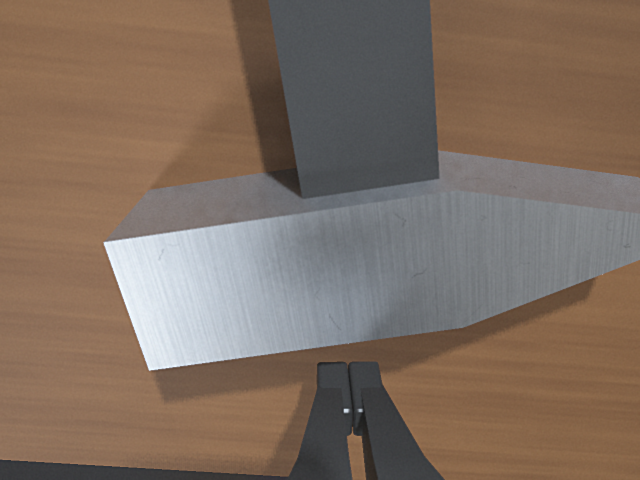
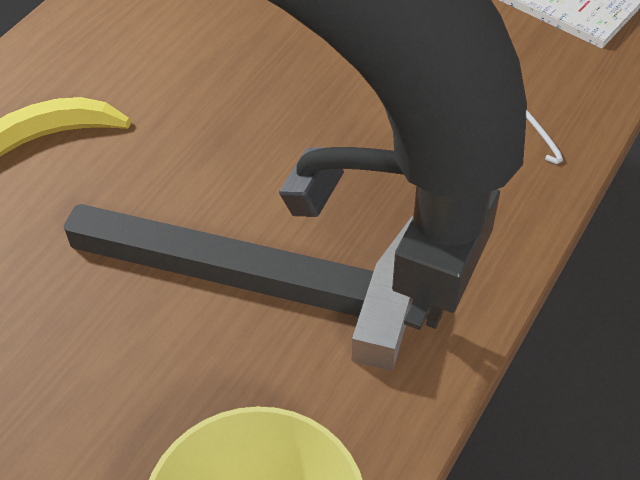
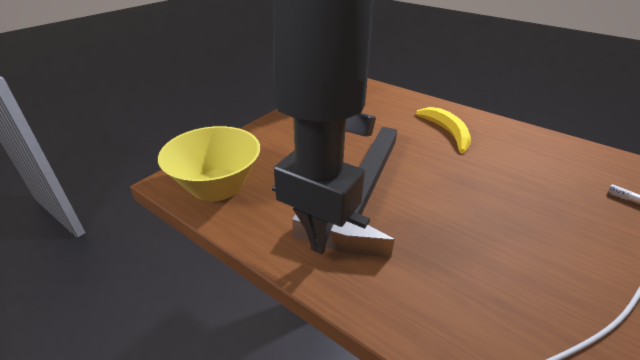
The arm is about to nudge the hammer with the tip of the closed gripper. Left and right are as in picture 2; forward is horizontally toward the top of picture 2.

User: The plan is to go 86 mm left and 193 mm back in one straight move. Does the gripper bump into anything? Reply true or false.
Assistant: true
